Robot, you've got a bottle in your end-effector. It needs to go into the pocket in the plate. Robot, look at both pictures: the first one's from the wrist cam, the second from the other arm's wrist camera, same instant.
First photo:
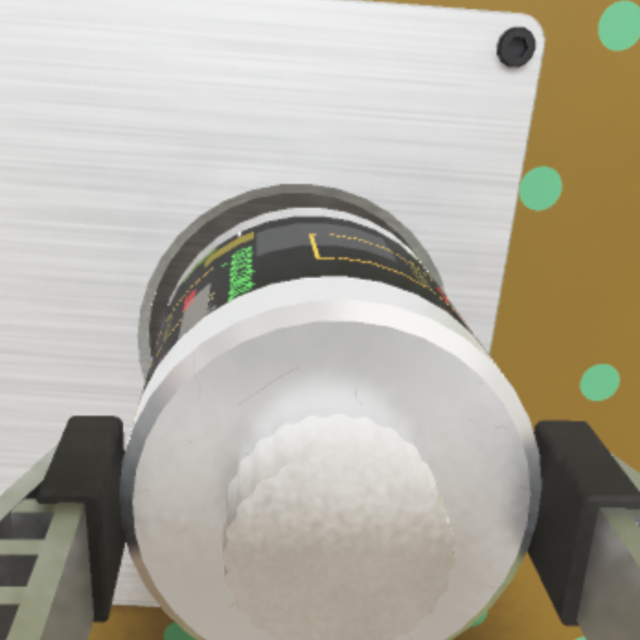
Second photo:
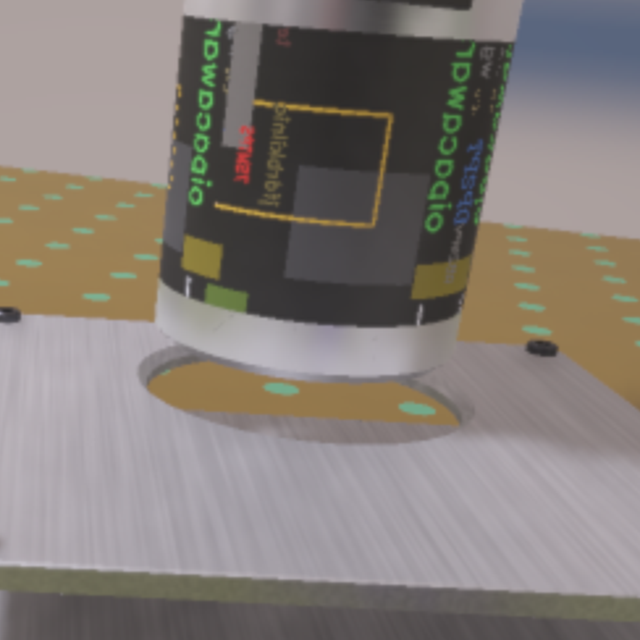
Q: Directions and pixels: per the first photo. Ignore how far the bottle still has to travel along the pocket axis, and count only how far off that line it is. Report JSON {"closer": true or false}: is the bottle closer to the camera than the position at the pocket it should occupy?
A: {"closer": true}
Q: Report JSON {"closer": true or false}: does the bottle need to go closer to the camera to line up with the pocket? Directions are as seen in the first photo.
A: {"closer": false}
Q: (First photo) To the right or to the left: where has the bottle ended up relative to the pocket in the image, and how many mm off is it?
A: To the right, 1.7 mm
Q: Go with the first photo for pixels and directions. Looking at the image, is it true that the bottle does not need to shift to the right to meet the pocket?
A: Yes
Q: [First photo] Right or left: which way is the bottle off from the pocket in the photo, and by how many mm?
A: Right, 1.7 mm
